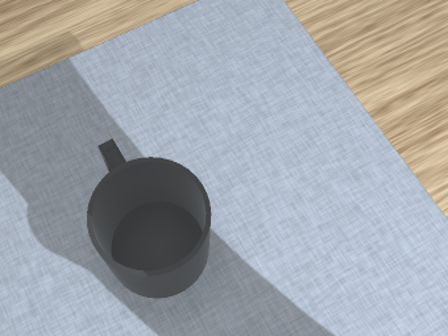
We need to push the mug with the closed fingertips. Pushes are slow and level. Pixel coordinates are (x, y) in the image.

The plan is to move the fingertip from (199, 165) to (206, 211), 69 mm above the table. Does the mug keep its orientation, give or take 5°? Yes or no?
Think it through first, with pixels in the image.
In the image, it goes mostly down.
The center of mass is at (151, 228). Projected to the push's height, it's at (147, 215).
The push's line passes right of the center of mass.
Pushing down, right of the center of mass, turns it clockwise.
Answer: No
